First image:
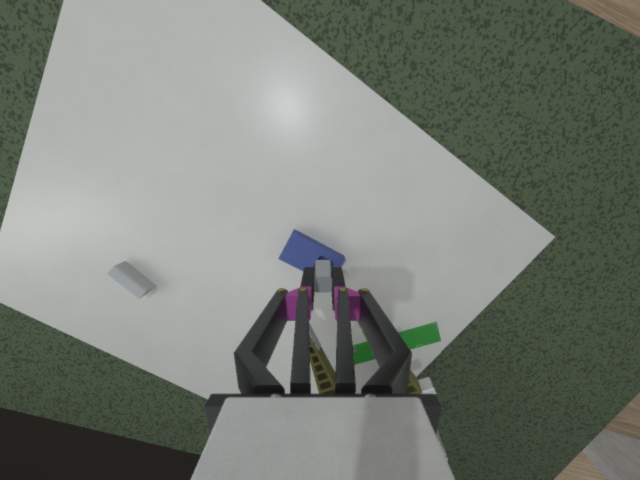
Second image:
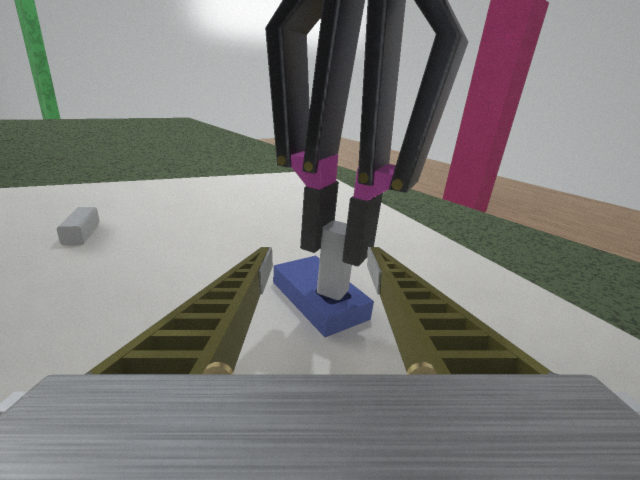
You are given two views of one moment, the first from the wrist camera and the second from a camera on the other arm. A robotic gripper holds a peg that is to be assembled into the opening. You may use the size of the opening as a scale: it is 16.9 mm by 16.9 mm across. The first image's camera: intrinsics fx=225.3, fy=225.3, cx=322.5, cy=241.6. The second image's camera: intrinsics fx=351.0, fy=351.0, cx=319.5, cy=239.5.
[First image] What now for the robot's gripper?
Roll the peg 29° clockwise, as seen from its back end. Then push it straight in.
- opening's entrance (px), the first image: (323, 265)
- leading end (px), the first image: (322, 266)
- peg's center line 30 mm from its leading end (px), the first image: (322, 280)
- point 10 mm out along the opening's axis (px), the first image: (323, 269)
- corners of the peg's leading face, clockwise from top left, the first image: (315, 259), (330, 259), (330, 273), (315, 273)
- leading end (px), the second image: (332, 290)
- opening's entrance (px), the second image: (333, 293)
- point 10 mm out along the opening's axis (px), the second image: (335, 278)
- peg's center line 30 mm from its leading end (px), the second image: (338, 242)
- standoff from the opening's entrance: 2.3 mm
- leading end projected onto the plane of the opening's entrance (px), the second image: (332, 293)
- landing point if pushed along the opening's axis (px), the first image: (322, 265)
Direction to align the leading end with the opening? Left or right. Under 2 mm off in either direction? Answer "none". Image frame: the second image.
none
